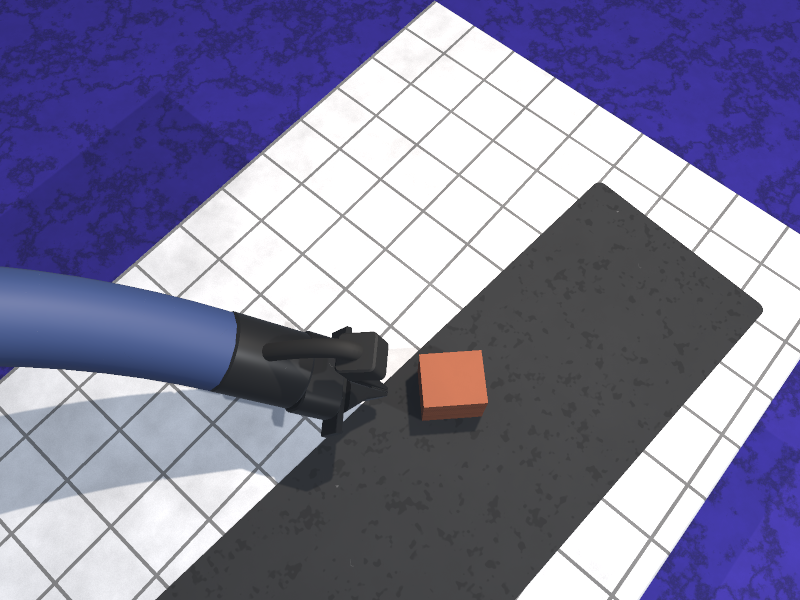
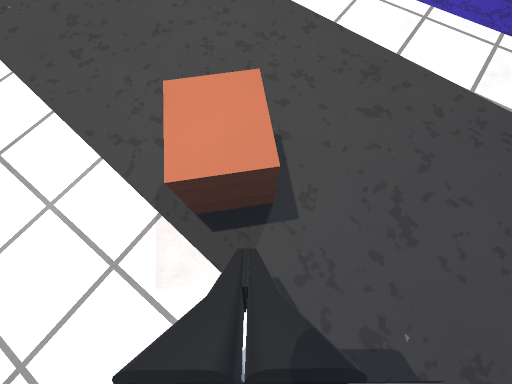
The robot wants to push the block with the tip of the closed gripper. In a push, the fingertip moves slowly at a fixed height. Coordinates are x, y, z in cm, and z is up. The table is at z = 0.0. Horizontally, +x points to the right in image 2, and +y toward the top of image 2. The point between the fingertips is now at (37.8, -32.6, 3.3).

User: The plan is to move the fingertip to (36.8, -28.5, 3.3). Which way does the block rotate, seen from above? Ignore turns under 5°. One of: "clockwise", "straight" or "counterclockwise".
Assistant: straight

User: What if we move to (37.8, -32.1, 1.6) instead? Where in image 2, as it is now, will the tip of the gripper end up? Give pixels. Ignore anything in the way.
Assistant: (249, 251)

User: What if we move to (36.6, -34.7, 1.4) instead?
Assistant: (222, 311)
